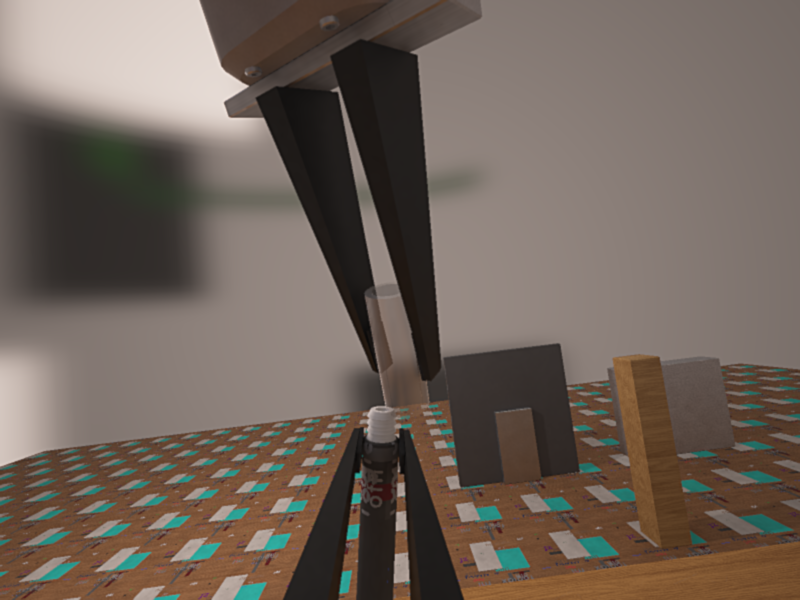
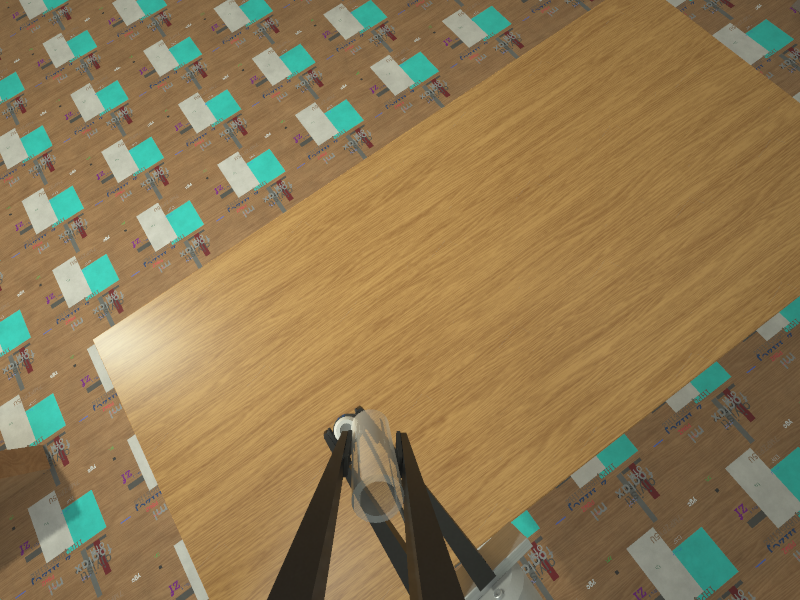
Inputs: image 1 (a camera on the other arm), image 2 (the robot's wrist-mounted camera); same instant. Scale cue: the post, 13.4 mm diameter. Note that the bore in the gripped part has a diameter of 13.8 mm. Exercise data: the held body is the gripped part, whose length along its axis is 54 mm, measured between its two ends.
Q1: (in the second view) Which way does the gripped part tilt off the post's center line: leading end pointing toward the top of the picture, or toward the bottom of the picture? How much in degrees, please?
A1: up, 25°
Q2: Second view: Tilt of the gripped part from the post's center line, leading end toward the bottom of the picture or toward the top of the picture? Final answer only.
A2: up
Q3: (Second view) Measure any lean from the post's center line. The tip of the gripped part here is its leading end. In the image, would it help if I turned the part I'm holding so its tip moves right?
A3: Yes
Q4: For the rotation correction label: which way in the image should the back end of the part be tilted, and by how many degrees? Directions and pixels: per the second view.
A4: Left, 4°
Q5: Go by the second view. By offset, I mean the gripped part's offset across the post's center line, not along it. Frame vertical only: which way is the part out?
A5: Toward the top
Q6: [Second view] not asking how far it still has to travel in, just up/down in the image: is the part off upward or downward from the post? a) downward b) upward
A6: b
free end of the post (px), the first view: (382,409)
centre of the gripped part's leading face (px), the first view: (407,403)
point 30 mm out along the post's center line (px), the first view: (385,343)
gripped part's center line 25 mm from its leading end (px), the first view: (399,354)
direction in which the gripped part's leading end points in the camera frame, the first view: [0.14, 0.93, 0.35]
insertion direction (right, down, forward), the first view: [-0.04, 1.00, -0.05]
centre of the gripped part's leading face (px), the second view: (370,426)
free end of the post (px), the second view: (346,430)
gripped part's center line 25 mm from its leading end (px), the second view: (373,454)
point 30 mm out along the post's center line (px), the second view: (340,433)
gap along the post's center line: 4.2 mm
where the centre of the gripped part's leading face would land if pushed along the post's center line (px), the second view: (370,426)
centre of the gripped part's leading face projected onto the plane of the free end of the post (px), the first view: (407,413)
